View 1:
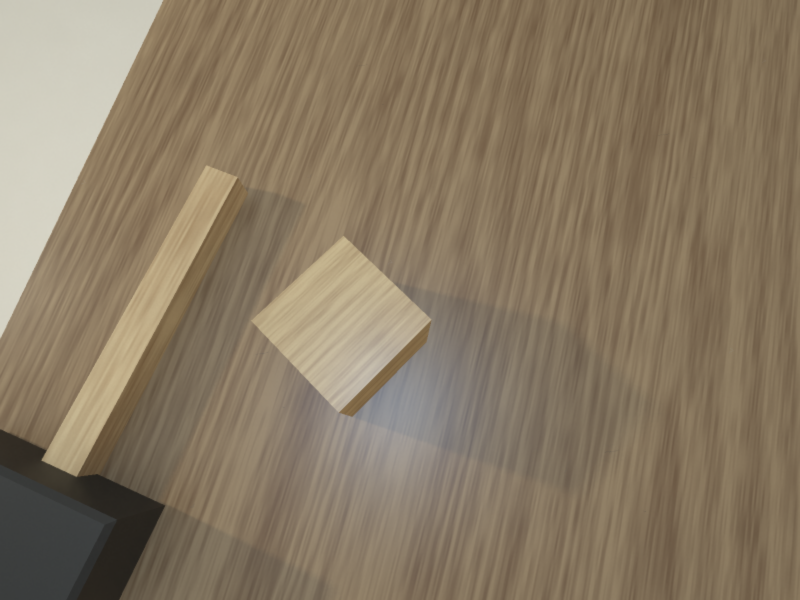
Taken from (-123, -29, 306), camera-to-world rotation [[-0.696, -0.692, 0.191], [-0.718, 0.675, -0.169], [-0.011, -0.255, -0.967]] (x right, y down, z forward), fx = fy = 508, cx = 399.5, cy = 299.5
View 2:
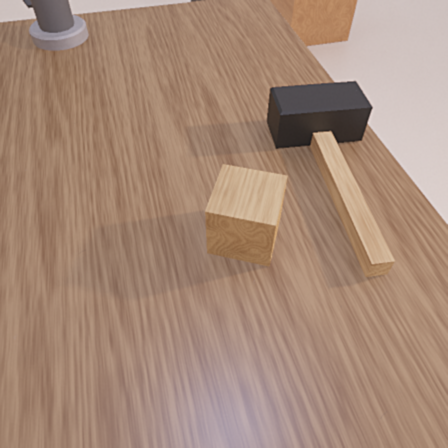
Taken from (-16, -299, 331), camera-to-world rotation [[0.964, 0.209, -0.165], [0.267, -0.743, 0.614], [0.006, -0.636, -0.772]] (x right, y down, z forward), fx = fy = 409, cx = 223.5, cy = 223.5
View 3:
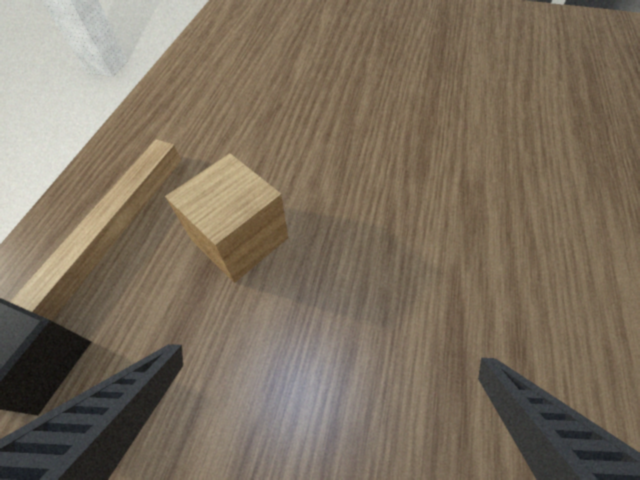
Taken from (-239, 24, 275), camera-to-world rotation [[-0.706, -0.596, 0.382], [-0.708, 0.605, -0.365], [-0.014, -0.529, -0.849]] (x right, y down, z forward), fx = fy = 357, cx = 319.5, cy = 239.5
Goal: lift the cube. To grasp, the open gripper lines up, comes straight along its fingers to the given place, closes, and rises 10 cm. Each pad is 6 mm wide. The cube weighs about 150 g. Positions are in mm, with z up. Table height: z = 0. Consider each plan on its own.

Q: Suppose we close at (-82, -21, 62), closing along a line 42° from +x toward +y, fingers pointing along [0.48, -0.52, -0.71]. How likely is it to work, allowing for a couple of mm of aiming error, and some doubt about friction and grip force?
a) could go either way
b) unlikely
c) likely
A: b

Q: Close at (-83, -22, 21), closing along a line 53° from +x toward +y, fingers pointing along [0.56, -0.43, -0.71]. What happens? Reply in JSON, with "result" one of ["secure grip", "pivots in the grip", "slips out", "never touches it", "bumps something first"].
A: {"result": "slips out"}
